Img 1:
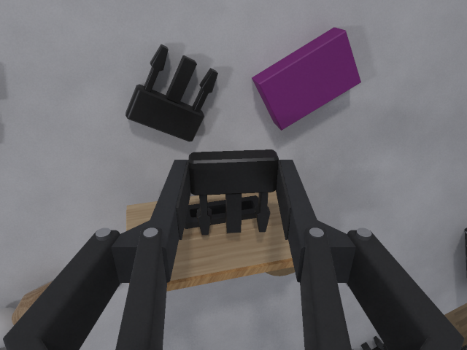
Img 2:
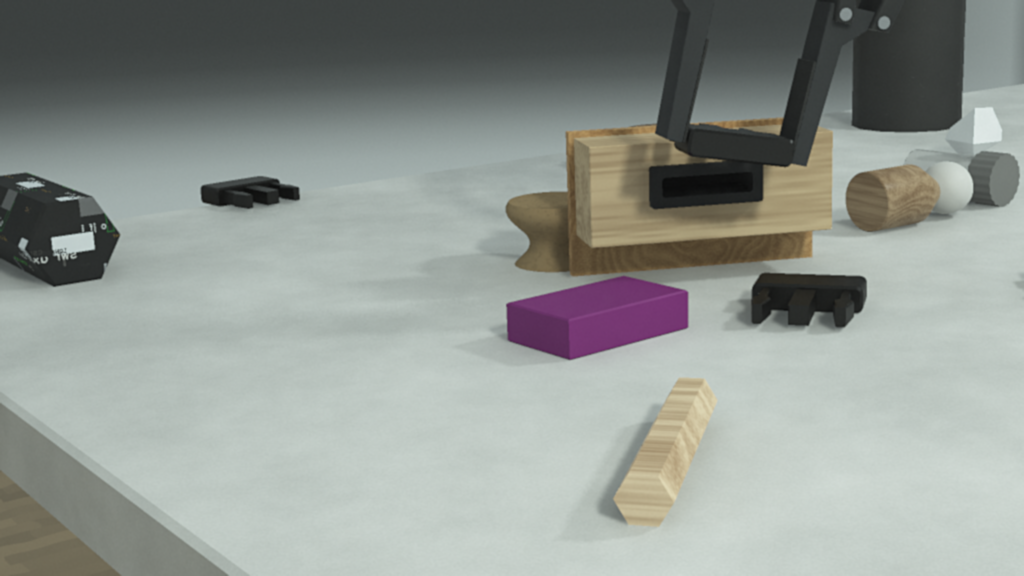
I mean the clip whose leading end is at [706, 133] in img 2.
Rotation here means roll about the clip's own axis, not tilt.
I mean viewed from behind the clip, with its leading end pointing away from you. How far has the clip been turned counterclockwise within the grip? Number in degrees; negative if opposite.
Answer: 4
